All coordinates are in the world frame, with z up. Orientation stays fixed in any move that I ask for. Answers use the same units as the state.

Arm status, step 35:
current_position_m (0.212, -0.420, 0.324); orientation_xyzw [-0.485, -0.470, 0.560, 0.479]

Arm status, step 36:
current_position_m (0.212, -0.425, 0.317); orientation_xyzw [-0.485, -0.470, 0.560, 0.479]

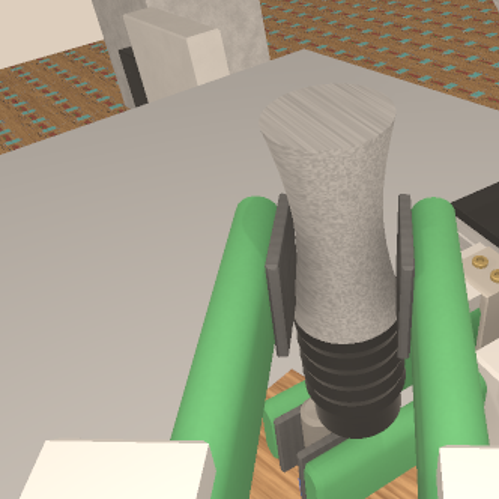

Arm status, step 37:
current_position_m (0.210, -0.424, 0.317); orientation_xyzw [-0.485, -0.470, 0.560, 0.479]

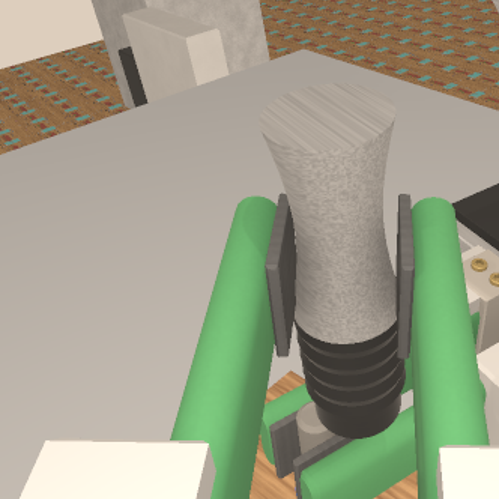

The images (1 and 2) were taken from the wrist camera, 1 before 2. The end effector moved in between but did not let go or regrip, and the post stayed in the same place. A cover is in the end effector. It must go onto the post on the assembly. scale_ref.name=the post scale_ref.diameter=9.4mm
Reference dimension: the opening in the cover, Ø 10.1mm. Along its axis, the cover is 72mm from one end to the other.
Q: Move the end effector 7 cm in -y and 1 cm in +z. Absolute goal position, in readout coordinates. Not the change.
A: (0.210, -0.494, 0.327)

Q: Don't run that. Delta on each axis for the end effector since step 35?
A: (-0.002, -0.004, -0.007)
